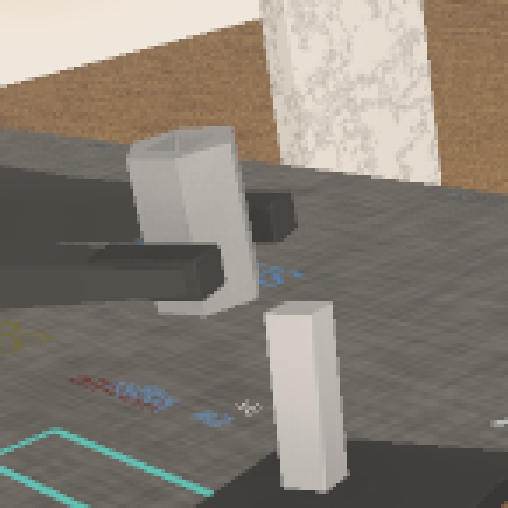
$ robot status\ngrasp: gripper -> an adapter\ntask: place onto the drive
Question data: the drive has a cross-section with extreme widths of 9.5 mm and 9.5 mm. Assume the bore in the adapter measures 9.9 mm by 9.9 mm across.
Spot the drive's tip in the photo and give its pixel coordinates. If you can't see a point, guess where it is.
[298, 308]

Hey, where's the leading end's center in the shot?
[209, 296]

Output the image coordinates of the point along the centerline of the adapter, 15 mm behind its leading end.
[195, 220]

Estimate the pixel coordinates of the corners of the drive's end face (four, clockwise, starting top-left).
[262, 314], [287, 300], [333, 302], [309, 315]

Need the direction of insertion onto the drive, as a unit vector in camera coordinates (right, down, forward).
[0.11, 0.96, 0.27]

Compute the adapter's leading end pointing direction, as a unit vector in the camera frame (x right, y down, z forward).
[0.17, 0.91, 0.38]

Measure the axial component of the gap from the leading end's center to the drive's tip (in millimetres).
1

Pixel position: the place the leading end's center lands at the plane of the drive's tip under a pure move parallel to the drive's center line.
[210, 303]

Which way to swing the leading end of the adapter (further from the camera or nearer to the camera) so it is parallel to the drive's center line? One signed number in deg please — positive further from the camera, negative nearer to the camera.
-6.8

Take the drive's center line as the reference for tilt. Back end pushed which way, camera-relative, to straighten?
Away from the camera.

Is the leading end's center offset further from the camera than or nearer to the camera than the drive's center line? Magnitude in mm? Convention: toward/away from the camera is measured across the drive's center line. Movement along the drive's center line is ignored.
Hard to tell from this view: probably between 3 mm further and 15 mm further. I'd look again from closer, or from another side.
